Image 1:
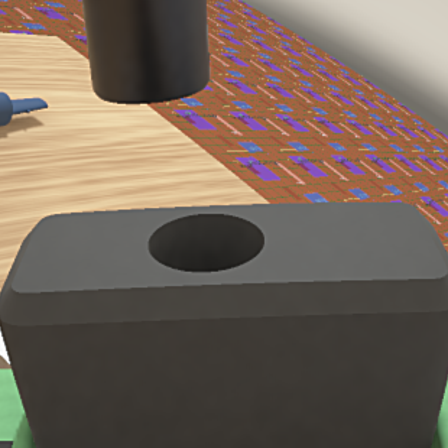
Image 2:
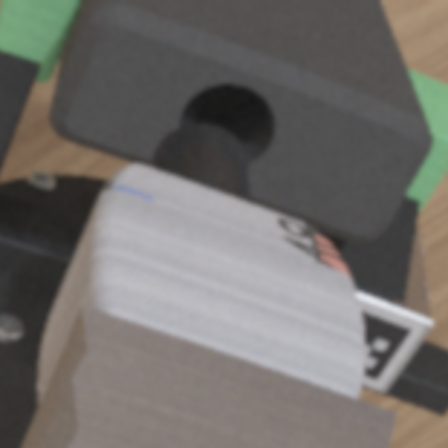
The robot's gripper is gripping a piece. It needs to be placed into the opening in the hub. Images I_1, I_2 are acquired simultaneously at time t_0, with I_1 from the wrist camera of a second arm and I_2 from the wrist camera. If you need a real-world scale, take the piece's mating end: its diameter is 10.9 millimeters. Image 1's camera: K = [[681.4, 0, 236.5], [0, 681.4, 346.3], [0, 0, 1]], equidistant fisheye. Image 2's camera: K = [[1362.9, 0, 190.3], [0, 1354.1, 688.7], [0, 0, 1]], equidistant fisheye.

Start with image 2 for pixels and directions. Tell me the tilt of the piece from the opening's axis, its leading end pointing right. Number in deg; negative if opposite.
+0.6
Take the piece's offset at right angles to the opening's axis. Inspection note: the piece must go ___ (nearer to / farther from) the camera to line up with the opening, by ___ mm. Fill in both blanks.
Farther from, 2.7 mm
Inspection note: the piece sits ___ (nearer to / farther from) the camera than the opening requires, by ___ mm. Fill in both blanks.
Nearer to, 2.7 mm
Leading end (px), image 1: (151, 86)
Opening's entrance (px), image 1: (206, 240)
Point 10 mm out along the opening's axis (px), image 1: (201, 150)
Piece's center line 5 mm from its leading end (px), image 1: (147, 34)
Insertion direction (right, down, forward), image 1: [0.02, 0.78, 0.63]
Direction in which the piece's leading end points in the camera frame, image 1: [0.03, 0.77, 0.63]
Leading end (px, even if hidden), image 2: (199, 164)
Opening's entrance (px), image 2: (227, 126)
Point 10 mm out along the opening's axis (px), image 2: (229, 160)
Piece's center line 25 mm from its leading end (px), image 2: (199, 272)
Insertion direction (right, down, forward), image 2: [-0.01, -0.74, 0.67]
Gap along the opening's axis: 16.4 mm
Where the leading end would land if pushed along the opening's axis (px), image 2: (198, 108)
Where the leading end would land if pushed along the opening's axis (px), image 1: (164, 237)
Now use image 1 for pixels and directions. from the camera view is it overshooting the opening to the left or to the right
to the left
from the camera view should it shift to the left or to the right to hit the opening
to the right
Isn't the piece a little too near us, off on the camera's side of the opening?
No
